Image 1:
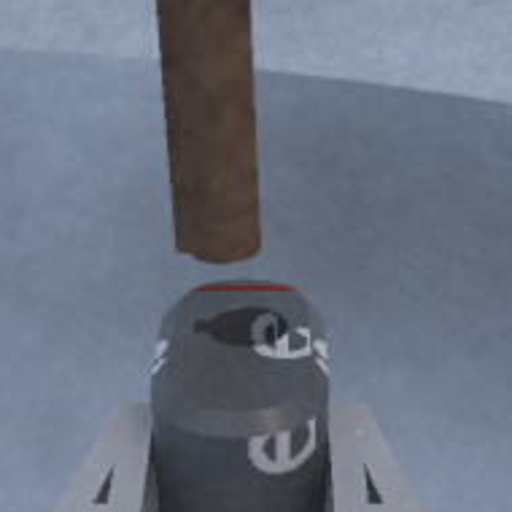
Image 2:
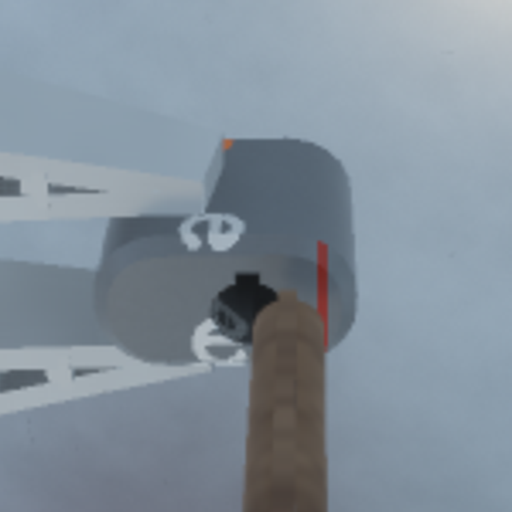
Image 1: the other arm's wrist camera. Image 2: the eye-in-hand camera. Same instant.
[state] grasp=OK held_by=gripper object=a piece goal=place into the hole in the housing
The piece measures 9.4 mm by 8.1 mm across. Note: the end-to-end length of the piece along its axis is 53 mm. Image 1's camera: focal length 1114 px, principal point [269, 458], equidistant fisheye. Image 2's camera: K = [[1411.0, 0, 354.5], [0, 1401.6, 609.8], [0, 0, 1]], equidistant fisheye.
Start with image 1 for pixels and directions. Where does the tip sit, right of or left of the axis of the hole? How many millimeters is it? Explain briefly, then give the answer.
Tip at [224, 247], hole at [247, 325]
Gap along the axis ≈ 7.3 mm
Pushed straight in, it lands at [226, 304]
Its miss has a component of 20.8 px left
Scale that way ≈ 8.87 px/mm
Offset = 20.8 / 8.87 = 2.3 mm
Final answer: 2.3 mm left

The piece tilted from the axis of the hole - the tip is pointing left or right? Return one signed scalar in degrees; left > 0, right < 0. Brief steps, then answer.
Tip at [224, 247]
20 mm back along its center line: [214, 76]
If it were straight, that would be at [221, 75]
The difference has a component of 6.9 px left
At about 9.69 px/mm, that's 6.9 / 9.69 = 0.7 mm
Its rear end leans asin(0.7 / 20) = 2° that way, so its tip points right
Final answer: -2

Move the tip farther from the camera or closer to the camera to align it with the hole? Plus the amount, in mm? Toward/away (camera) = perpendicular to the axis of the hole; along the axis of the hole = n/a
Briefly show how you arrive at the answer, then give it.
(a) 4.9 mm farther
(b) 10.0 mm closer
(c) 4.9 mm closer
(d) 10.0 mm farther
Image 1: tip at [224, 247], hole at [247, 325]
Image 2: tip at [288, 329], hole at [248, 313]
Let g be the gap along the axis, d the offset away from image 1's camera, and s the offset to the right in image 1
s ≈ -2.3 mm
In image 1 it looks 8.8 mm out along the axis: 0.87 g + 0.5 d + 0.01 s = 8.8
In image 2 it looks 4.6 mm across the axis (right is positive): 0.99 d + 0.11 s = 4.6
Solving: g = 7.3 mm, d = 4.9 mm
Final answer: c
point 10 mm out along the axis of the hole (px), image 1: [246, 244]
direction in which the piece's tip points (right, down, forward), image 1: [0.04, 0.80, 0.60]
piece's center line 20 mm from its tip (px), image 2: [286, 432]
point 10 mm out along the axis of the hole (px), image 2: [246, 361]
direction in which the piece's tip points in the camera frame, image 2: [-0.02, -0.68, 0.73]
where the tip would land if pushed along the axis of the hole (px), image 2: [289, 295]
